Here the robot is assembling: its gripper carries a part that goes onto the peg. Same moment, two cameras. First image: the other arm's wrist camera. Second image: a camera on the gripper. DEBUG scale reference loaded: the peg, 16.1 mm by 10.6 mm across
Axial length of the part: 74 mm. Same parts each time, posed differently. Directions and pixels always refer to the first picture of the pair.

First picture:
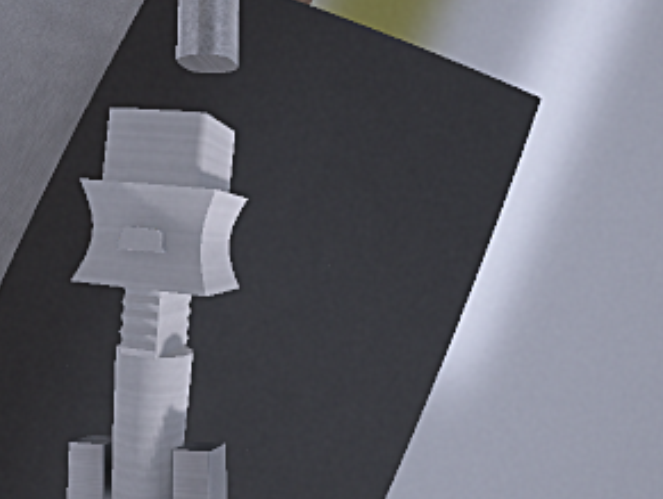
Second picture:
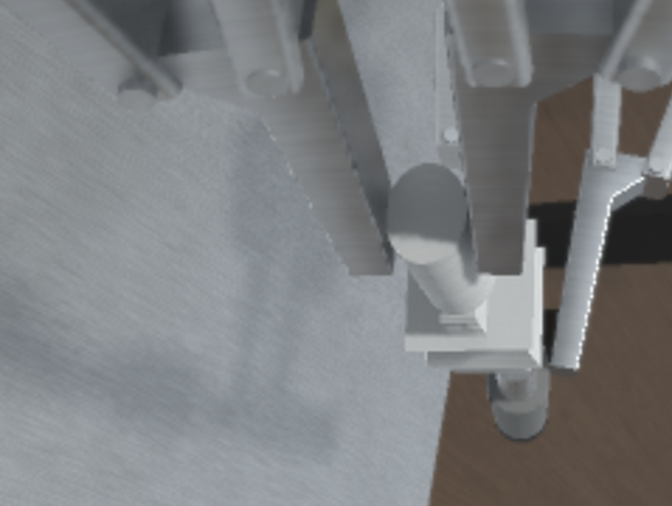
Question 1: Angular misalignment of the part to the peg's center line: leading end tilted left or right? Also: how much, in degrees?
5° right

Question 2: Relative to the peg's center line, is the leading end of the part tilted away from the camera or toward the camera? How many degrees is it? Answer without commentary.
2° toward

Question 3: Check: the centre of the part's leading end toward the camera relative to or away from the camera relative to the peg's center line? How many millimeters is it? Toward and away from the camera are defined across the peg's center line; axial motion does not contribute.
2.4 mm toward

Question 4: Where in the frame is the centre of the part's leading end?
(175, 120)

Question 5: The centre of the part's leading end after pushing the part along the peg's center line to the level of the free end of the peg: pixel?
(177, 60)

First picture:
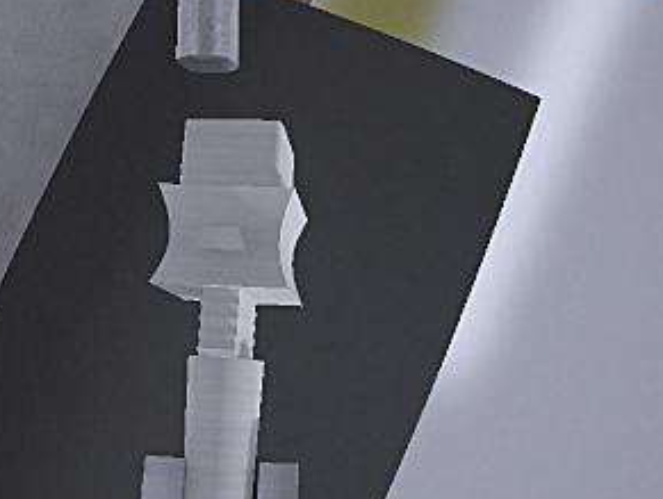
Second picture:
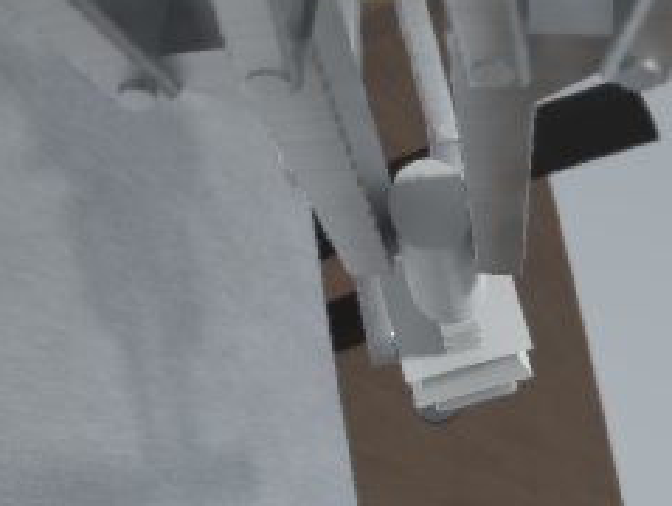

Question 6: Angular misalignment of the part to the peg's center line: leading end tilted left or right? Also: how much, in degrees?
4° right

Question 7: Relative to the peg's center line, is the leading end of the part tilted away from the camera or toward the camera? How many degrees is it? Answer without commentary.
10° away

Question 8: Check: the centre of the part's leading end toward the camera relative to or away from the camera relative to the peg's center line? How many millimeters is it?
6.1 mm away

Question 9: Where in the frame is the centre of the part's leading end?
(243, 139)

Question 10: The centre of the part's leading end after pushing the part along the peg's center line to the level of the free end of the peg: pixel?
(243, 71)

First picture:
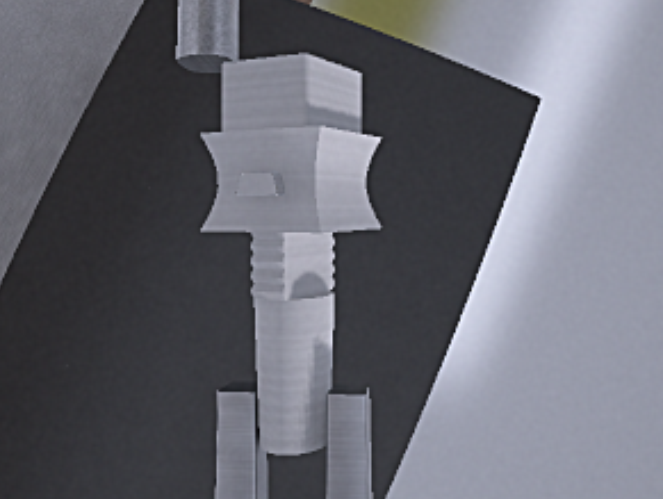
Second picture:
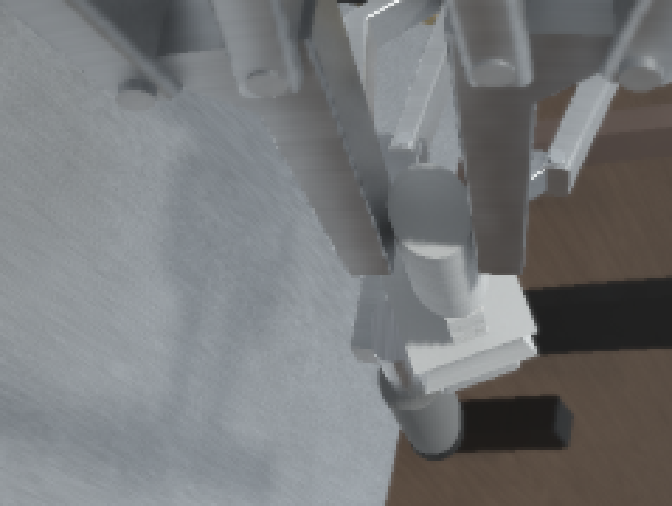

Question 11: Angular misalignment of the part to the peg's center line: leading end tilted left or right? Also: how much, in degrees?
0°

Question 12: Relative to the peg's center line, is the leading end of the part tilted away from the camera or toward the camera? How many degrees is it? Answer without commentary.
3° toward

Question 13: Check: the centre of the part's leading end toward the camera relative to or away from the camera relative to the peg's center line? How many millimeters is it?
1.7 mm toward

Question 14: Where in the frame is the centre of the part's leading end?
(293, 67)

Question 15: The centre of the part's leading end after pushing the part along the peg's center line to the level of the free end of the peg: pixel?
(293, 62)
